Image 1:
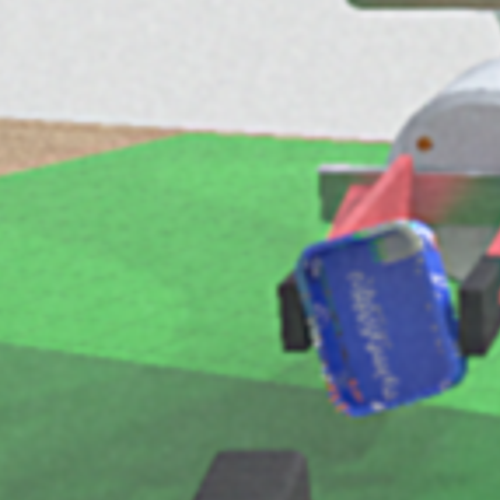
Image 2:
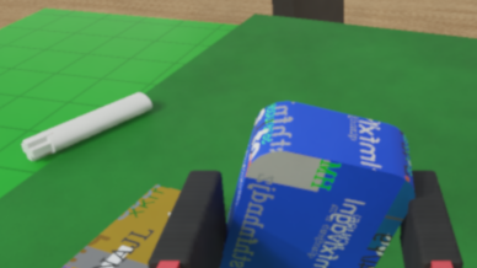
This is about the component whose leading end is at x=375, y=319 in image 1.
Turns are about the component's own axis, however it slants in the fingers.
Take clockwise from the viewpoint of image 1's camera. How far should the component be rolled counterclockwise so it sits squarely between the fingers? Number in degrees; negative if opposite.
-17
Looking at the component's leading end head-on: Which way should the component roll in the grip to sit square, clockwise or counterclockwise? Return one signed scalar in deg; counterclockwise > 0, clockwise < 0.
-17
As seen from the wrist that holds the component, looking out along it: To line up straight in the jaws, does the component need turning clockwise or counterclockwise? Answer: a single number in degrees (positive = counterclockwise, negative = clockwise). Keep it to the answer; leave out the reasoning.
17
